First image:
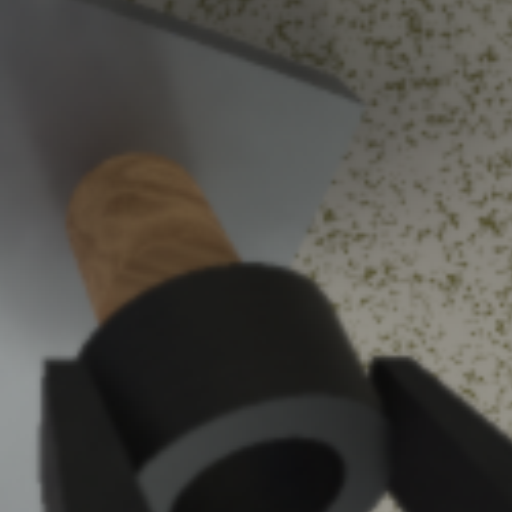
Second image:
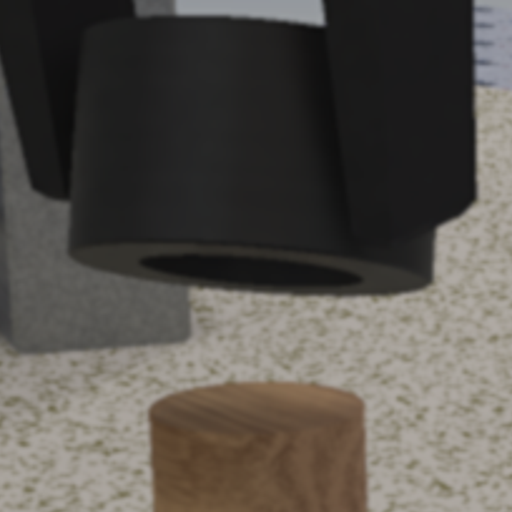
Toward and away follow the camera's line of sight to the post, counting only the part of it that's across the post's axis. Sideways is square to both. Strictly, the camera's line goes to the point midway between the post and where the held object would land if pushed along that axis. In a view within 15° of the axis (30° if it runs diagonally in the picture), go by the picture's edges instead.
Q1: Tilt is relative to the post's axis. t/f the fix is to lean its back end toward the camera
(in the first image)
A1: true
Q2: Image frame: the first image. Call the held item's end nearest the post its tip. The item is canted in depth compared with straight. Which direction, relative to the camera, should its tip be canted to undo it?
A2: Away from the camera
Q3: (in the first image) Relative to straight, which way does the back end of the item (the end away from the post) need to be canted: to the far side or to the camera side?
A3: Camera side
